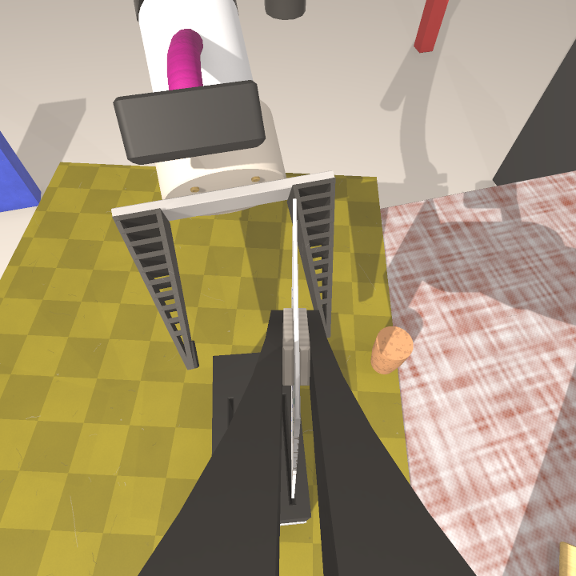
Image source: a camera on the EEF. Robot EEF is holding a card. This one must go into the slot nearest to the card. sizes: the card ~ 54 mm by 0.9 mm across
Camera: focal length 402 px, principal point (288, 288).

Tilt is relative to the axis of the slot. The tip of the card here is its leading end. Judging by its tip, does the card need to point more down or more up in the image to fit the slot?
up

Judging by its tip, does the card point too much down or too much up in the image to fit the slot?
down

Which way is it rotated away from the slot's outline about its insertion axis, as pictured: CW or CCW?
CW

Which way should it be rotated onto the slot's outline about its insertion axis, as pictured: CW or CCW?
CCW

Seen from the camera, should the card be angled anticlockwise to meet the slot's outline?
Yes

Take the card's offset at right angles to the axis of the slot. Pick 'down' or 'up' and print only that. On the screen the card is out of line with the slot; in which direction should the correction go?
up

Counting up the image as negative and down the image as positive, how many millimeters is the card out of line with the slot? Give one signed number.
+4 mm

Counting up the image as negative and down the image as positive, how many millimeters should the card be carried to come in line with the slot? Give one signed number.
-4 mm
